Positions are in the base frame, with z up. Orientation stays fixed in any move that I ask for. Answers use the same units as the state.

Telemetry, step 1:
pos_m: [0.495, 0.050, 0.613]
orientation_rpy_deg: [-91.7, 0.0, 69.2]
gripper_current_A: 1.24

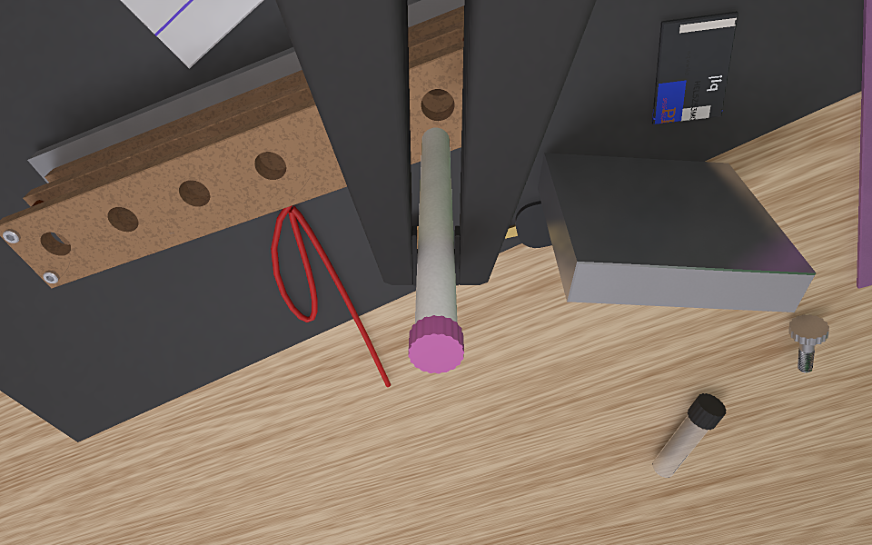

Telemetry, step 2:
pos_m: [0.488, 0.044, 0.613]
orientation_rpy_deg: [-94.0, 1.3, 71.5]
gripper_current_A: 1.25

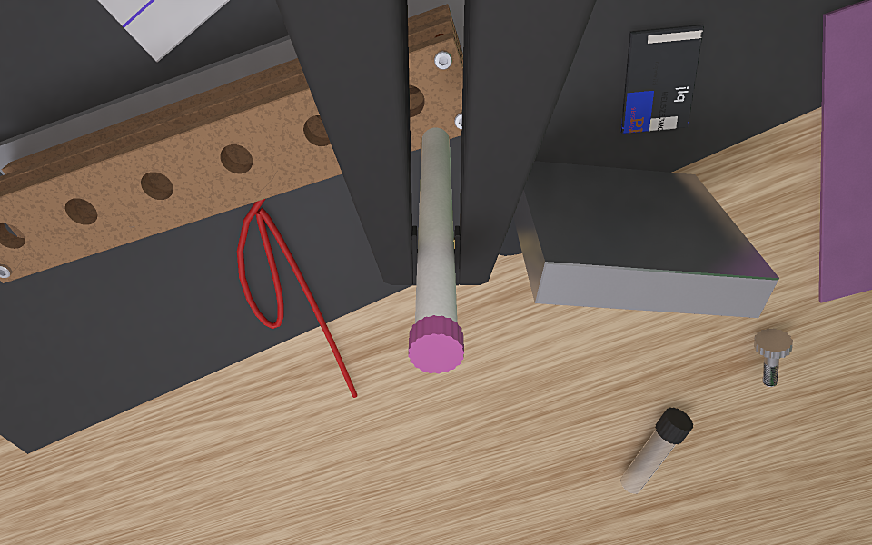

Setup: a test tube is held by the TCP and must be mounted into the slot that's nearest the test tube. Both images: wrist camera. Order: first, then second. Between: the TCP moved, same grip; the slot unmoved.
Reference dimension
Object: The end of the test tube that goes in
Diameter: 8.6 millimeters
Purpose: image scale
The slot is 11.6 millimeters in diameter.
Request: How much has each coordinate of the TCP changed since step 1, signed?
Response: [-0.007, -0.006, 0.000]
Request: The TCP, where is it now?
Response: [0.488, 0.044, 0.613]
